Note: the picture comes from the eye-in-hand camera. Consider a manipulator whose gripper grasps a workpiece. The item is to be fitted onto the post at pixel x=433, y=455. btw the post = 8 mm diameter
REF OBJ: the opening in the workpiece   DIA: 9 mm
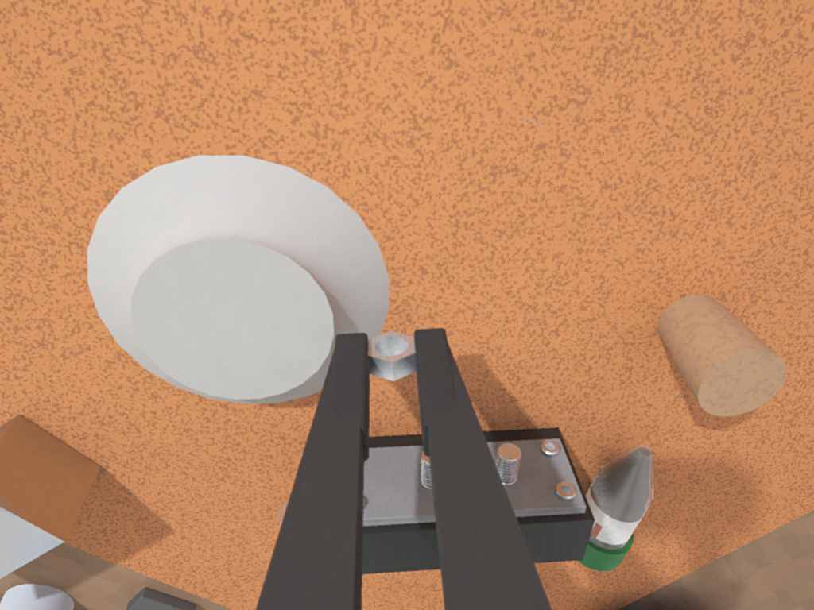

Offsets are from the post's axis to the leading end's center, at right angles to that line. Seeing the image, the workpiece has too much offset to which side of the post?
The left
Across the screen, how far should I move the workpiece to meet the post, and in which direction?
13 mm to the right
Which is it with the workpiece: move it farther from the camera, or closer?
Move it farther from the camera, 3 mm.
